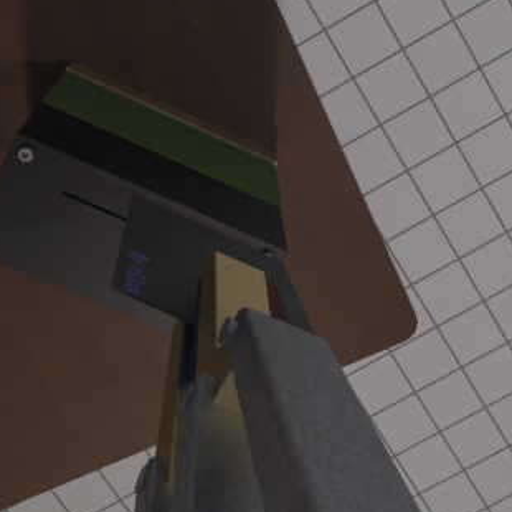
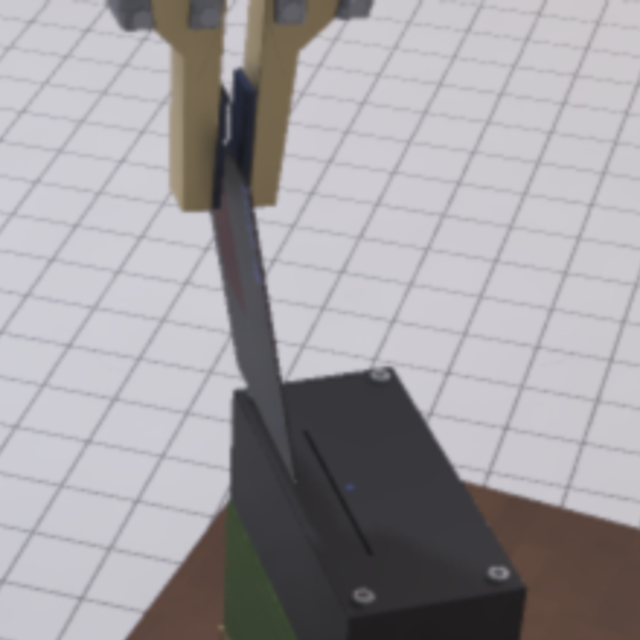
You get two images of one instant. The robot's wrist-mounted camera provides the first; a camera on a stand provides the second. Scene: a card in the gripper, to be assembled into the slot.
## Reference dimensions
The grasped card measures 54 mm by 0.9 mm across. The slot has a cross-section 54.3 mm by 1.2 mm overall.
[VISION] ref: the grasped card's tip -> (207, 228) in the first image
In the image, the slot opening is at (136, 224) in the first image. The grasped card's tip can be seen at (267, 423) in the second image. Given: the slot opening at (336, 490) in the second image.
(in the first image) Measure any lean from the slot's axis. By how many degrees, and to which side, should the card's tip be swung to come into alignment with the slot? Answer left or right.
2 degrees, right

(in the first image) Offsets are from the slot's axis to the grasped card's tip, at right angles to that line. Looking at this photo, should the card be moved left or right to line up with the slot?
It should be moved left.

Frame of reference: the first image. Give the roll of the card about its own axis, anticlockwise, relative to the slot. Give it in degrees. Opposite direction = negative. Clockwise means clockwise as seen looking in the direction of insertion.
-1

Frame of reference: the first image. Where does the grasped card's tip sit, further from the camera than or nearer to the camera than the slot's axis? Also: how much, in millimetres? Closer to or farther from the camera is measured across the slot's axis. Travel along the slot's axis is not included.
nearer, 6.2 mm

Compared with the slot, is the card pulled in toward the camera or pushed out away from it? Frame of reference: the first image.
Pulled in

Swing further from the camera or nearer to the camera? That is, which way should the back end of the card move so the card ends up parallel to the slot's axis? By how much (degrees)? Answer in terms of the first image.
further, 10°

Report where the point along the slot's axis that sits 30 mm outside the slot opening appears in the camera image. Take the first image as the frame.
(125, 267)

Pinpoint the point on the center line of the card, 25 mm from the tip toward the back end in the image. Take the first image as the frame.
(211, 251)

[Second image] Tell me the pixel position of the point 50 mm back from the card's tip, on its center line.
(239, 261)

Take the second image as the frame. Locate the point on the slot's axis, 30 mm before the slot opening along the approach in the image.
(343, 391)

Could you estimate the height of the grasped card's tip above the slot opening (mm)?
8.7 mm

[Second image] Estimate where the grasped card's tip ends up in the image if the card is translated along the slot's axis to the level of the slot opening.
(265, 451)

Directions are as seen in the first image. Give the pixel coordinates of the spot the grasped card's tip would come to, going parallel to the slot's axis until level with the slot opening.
(208, 217)

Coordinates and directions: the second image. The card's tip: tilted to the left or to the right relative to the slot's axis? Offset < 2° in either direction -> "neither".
right
